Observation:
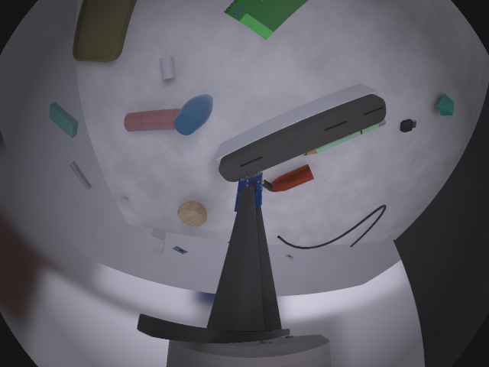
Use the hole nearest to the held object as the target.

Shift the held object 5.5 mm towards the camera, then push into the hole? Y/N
No. Tilt the held object's back end 3.9° right and 6.5° towards the camera, pivoting on its leading end. Then make that move, and guide it straight in.
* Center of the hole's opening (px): [250, 162]
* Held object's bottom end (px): [250, 175]
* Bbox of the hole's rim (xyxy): [239, 156, 262, 167]
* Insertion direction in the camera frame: [0.02, -0.66, 0.75]
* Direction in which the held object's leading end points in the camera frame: [0.09, -0.74, 0.67]
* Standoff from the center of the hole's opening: 15.3 mm
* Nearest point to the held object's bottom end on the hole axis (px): [250, 171]
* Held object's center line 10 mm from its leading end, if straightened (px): [250, 182]
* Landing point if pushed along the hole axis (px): [250, 166]
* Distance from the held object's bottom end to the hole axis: 5.5 mm
